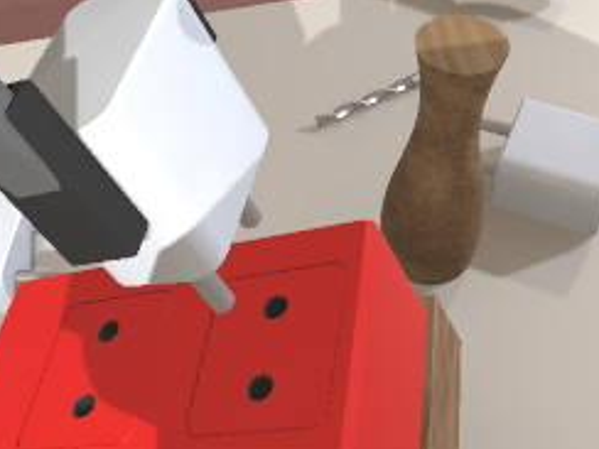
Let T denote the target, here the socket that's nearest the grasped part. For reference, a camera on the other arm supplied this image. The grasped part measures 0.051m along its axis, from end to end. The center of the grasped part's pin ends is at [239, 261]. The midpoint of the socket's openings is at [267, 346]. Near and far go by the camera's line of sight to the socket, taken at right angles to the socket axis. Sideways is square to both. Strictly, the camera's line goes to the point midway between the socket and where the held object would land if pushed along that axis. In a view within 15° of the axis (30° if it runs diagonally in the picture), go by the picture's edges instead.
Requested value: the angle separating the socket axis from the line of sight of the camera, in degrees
43
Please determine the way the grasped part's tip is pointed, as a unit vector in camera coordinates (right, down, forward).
[0.43, 0.66, 0.61]
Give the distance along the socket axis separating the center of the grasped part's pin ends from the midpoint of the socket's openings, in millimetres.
24
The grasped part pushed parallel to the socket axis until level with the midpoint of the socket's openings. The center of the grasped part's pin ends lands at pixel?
[294, 334]
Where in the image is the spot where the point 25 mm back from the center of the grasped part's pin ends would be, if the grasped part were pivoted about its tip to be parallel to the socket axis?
[171, 171]
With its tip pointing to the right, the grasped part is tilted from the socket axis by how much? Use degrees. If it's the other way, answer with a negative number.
0
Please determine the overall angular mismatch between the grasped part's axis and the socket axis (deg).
0
